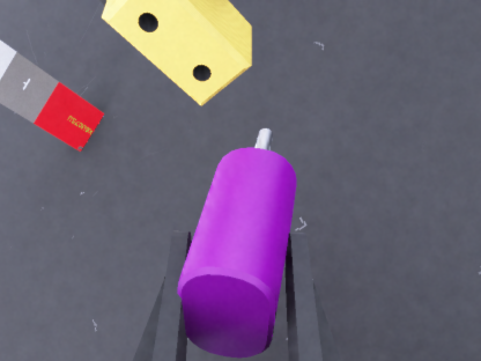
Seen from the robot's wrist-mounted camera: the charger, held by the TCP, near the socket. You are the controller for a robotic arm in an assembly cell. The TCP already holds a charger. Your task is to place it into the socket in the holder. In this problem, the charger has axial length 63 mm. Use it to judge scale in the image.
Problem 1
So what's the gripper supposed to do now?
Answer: Tilt the charger's rear end 10° right and 5° away from the camera, pivoting on its leading end. Twist it 42° counterclockwise, as seen from its rear end. Move the charger 26.8 mm left and 33.6 mm toward the camera. Then guide it straight in.

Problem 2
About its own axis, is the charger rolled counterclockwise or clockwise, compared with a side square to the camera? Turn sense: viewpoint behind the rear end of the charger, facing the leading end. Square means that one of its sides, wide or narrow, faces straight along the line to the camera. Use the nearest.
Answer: counterclockwise
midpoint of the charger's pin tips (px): [264, 160]
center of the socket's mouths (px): [176, 48]
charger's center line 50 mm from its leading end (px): [235, 278]
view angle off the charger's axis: 37°
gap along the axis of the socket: 3.2 mm
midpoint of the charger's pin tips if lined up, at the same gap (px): [175, 55]
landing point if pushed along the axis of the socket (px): [264, 153]
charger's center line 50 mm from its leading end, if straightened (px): [266, 293]
